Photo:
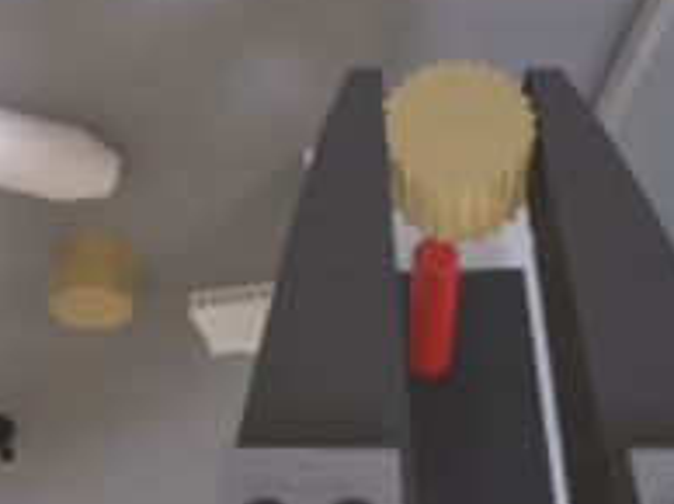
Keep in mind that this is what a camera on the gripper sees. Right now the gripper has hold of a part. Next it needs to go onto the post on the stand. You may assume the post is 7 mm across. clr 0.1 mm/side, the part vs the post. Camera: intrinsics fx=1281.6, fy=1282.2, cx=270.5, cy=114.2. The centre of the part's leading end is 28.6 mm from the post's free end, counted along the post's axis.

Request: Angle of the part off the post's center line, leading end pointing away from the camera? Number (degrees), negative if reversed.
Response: 6

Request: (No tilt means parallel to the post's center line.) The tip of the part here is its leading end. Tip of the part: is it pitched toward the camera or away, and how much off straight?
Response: Away, 6°

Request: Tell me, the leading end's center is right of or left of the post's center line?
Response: right

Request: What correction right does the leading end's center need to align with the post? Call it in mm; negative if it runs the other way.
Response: -2.2

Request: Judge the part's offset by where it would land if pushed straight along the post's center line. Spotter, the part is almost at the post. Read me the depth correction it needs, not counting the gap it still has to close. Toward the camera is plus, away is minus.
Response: -6.0 mm

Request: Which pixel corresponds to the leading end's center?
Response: [457, 179]

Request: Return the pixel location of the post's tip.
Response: [435, 254]

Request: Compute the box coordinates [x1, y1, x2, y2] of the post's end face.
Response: [415, 237, 455, 271]

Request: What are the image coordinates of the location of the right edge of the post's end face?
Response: [455, 256]

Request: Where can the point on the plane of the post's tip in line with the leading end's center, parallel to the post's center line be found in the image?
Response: [447, 289]
